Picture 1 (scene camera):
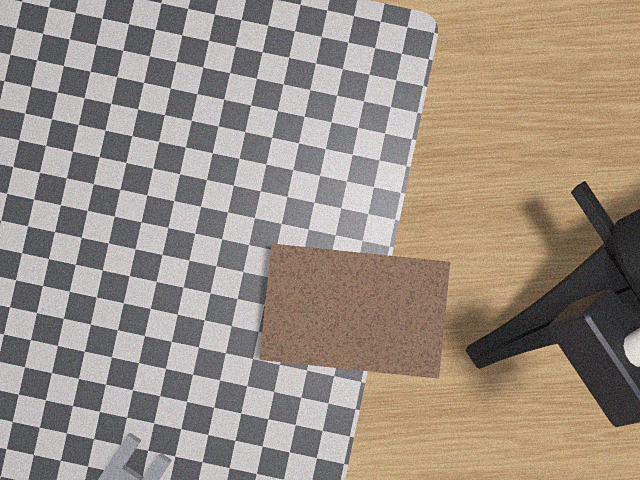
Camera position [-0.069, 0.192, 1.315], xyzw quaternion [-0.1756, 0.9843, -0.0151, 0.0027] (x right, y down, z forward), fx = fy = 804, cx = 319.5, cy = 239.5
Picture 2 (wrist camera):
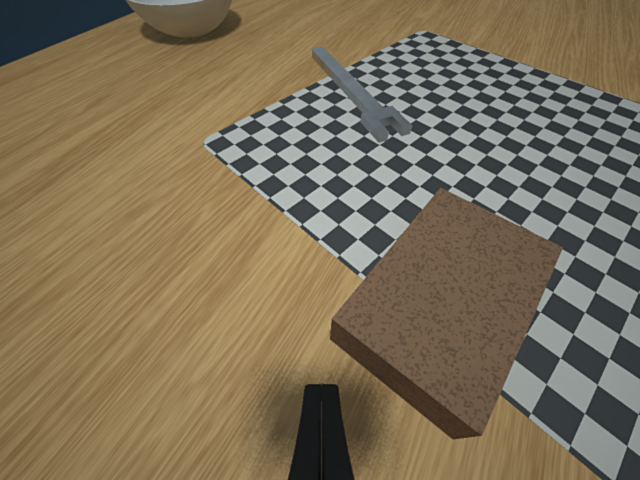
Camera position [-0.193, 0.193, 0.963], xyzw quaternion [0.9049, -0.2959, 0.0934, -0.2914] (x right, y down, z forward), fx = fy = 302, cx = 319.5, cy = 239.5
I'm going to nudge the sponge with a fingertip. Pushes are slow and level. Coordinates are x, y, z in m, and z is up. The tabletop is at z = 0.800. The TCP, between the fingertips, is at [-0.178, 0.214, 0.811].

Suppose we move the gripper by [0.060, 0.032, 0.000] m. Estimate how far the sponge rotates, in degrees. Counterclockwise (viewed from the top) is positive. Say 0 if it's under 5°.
-27

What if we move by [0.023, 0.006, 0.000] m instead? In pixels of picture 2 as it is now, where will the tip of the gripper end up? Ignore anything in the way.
[351, 346]

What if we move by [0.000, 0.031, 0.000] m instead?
[285, 333]

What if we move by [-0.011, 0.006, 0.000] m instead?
[294, 392]

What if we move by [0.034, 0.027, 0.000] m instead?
[342, 302]

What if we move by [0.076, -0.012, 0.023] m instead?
[469, 295]
